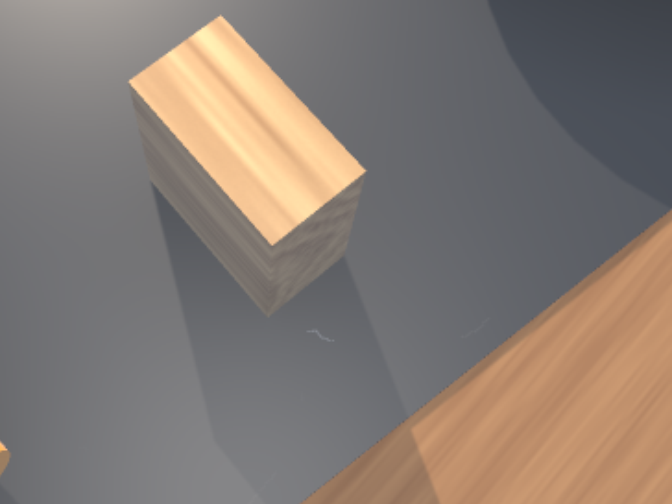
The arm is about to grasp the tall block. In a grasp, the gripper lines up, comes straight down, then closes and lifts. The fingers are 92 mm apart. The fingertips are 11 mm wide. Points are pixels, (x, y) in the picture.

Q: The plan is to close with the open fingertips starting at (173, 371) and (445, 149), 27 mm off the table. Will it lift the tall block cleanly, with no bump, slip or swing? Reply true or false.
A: true
